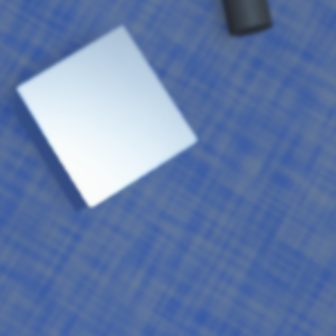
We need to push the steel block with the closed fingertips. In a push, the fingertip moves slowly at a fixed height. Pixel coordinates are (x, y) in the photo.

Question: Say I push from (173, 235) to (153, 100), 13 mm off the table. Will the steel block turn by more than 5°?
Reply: Yes.
